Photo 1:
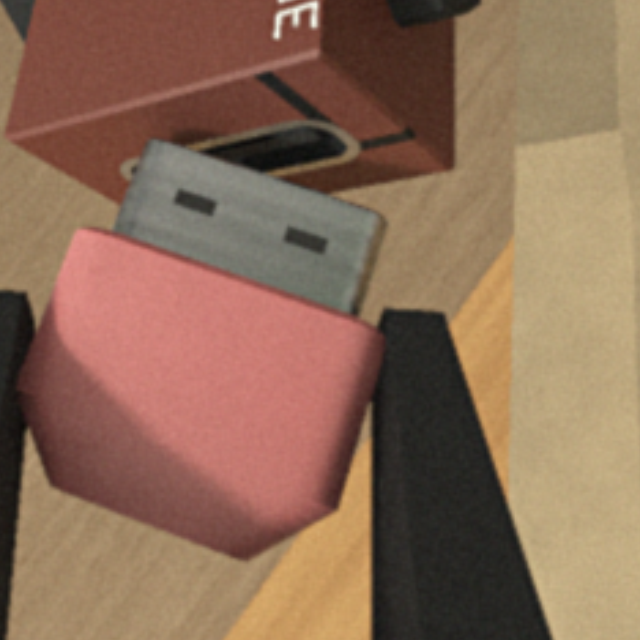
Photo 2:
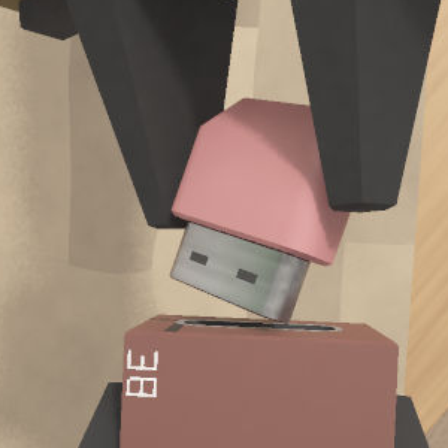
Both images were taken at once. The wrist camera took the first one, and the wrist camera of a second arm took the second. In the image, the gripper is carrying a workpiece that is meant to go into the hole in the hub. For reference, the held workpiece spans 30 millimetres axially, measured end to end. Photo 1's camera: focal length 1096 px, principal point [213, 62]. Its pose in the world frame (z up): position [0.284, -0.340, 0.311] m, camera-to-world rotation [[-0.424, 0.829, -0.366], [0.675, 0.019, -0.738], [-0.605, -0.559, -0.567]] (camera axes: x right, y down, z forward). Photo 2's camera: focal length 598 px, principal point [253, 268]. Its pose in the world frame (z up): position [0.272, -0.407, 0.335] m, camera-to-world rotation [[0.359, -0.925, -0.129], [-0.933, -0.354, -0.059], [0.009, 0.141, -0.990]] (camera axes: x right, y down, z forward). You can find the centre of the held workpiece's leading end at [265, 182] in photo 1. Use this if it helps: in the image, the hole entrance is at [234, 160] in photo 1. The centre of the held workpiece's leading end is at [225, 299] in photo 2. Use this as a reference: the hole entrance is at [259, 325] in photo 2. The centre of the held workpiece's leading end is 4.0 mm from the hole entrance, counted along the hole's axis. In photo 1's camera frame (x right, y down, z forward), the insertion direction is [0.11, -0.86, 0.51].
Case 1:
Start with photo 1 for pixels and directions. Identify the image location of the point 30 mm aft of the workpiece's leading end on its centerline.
[149, 520]

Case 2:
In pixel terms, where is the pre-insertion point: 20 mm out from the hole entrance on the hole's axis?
[211, 368]

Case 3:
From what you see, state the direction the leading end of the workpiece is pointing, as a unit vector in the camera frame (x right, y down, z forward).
[0.33, -0.89, 0.32]

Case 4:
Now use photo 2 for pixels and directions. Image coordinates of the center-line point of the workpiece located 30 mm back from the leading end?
[290, 111]

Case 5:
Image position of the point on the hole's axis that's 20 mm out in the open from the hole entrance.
[264, 195]

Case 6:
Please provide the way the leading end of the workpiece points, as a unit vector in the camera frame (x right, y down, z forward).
[-0.33, 0.94, 0.02]

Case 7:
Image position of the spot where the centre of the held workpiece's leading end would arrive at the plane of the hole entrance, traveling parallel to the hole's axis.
[224, 325]

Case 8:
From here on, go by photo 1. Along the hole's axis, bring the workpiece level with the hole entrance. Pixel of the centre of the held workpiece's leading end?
[269, 142]

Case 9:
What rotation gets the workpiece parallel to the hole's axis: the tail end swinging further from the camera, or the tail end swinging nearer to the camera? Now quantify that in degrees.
nearer, 11 degrees

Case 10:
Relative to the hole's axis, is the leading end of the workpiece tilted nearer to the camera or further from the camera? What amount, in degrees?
nearer, 11 degrees

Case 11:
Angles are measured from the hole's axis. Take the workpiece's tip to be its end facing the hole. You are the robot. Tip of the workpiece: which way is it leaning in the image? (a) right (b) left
a

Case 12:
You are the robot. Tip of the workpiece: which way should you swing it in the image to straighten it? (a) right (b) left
b

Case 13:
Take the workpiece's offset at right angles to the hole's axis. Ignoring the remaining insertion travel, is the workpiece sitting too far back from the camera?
No.

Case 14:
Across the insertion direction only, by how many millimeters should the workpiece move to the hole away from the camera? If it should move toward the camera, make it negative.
+5 mm

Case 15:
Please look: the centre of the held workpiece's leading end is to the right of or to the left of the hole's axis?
right

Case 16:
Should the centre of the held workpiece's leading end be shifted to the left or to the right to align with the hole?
left

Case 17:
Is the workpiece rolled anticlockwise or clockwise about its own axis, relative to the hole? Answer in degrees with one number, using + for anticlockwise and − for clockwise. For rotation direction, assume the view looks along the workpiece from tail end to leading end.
-38
